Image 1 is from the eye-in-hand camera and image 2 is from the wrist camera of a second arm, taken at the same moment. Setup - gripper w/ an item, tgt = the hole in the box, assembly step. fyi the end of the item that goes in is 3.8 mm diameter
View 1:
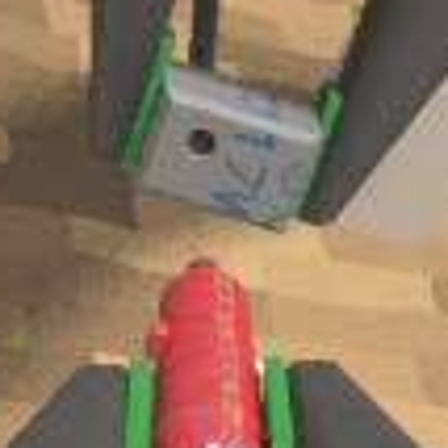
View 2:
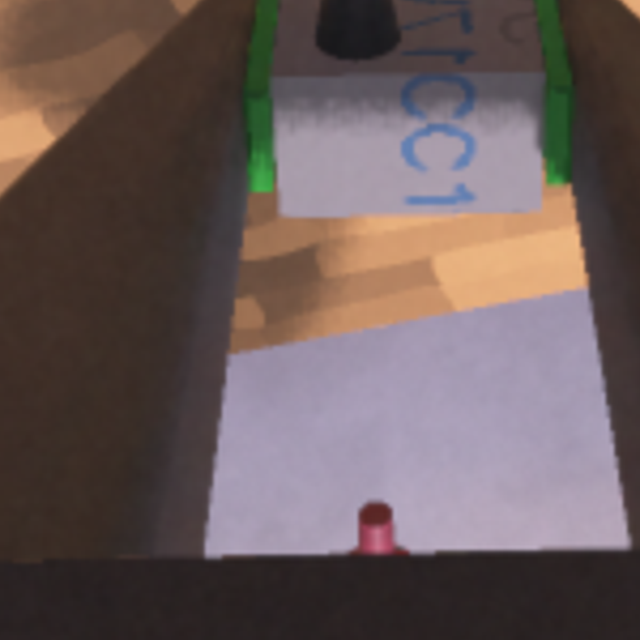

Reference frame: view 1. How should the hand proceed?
It's lined up and straight, so push it straight in.
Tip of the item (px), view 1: (203, 271)
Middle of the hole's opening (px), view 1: (201, 144)
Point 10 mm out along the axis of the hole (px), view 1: (201, 169)
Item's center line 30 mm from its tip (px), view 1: (206, 398)
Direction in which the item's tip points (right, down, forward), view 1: [0.00, -0.43, 0.90]
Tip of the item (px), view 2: (375, 513)
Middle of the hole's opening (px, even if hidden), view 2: (363, 184)
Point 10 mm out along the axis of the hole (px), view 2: (366, 268)
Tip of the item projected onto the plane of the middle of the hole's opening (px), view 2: (363, 184)
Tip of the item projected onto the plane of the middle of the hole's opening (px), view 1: (201, 144)
